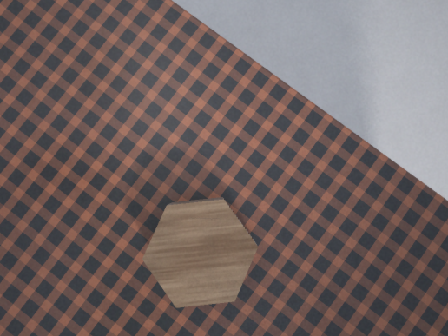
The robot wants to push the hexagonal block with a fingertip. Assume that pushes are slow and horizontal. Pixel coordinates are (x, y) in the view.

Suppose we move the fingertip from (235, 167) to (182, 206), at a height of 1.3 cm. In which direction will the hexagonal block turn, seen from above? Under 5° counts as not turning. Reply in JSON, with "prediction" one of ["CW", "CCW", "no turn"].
{"prediction": "CCW"}

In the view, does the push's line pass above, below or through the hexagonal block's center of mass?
Above it

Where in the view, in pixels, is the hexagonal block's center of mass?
(201, 248)
